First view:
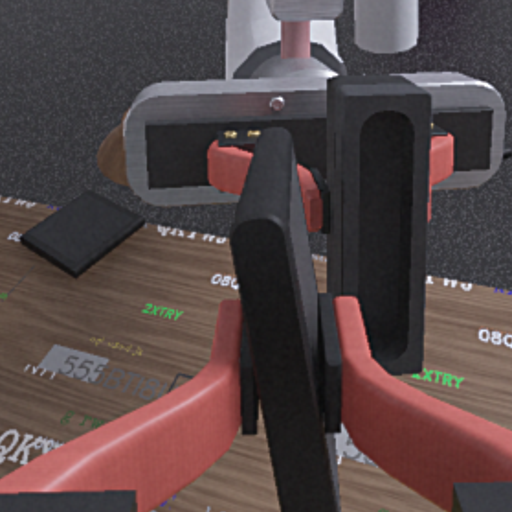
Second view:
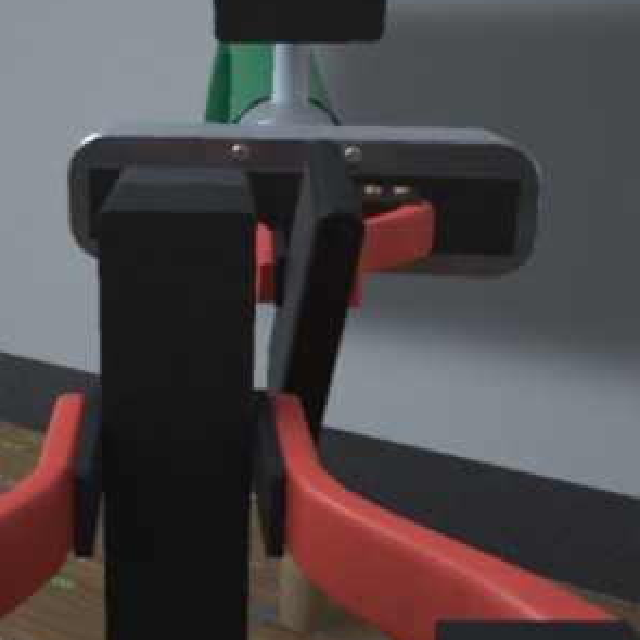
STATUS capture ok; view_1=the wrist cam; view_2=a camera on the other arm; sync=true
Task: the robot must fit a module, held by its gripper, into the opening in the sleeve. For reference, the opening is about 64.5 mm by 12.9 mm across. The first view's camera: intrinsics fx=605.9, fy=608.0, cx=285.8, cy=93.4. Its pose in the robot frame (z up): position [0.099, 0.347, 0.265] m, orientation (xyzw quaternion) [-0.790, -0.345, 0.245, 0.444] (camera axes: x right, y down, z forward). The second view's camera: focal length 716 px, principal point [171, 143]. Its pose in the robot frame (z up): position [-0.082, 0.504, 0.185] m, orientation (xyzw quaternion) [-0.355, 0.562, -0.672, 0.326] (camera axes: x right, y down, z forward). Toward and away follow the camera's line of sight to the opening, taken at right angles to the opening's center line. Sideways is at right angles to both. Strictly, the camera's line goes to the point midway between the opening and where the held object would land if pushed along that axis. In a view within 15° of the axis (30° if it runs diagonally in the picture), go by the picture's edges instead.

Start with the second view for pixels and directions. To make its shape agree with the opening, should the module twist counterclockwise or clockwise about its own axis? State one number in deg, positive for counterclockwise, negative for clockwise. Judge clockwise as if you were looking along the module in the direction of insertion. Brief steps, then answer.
Across its leading end, its midline runs from [290, 365] to [331, 374]
Matched to the opening, that would run from [289, 368] to [331, 371]
So it's rolled about 9° counterclockwise
=> -9

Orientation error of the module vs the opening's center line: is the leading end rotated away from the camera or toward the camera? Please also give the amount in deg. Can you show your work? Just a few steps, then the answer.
Leading end at [310, 370]
50 mm back along its center line: [304, 263]
If it were straight, that would be at [283, 268]
The difference has a component of 4.2 px toward the camera
At about 3.91 px/mm, that's 4.2 / 3.91 = 1.1 mm
Its tail end leans asin(1.1 / 50) = 1° that way, so its leading end points away from the camera
=> 1° away

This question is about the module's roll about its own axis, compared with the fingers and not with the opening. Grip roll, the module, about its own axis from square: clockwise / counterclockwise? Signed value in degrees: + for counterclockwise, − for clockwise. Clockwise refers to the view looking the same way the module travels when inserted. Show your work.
Across its leading end, its midline runs from [290, 365] to [331, 374]
Square in the fingers, that would run from [289, 368] to [331, 371]
So it's rolled about 9° counterclockwise
=> 9

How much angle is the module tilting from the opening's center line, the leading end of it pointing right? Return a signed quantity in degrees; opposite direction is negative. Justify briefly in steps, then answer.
Leading end at [310, 370]
50 mm back along its center line: [304, 263]
If it were straight, that would be at [283, 268]
The difference has a component of 20.9 px right
At about 4.14 px/mm, that's 20.9 / 4.14 = 5.0 mm
Its tail end leans asin(5.0 / 50) = 6° that way, so its leading end points left
=> -6

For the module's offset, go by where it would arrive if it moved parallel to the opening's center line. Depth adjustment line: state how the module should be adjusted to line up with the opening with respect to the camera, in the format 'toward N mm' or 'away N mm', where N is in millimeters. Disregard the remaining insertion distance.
toward 2.5 mm

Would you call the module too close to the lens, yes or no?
No
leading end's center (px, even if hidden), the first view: [293, 250]
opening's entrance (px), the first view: [385, 242]
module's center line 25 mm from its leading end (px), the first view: [292, 304]
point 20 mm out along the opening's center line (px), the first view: [407, 283]
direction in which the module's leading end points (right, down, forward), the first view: [0.02, -0.16, 0.99]
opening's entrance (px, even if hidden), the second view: [184, 370]
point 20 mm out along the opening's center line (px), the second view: [188, 321]
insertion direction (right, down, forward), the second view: [-0.06, 0.19, -0.98]
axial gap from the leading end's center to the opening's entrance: 1.7 mm
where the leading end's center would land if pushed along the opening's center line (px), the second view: [312, 375]
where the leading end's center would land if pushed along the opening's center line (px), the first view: [293, 247]

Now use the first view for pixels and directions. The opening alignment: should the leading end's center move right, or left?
right

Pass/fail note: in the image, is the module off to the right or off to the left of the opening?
Off to the left
